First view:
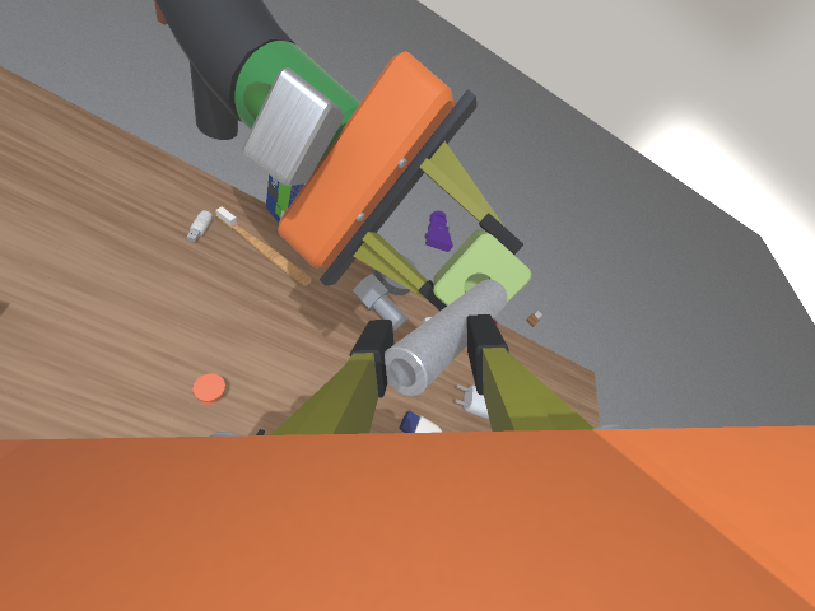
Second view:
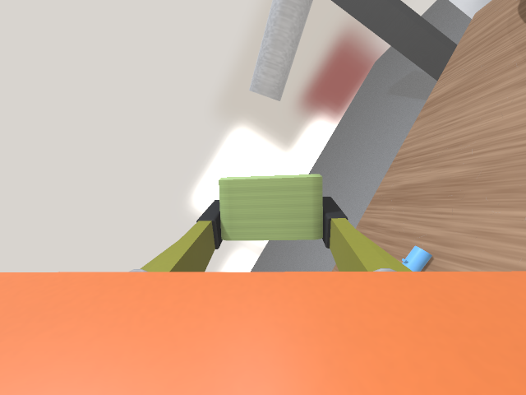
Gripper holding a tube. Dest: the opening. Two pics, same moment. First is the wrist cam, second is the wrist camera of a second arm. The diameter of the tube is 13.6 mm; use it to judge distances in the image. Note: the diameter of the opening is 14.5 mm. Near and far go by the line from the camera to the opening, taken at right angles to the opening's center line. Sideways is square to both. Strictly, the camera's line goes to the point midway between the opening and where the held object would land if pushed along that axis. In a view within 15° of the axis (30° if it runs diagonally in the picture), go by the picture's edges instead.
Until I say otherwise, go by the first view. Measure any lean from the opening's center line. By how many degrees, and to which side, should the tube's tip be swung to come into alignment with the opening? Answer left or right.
26 degrees, left
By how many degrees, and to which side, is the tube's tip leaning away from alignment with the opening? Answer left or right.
26 degrees, right
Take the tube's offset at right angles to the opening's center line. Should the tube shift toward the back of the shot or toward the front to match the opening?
Toward the back
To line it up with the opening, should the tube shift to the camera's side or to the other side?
the other side
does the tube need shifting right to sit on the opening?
no
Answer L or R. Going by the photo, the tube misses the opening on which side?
R
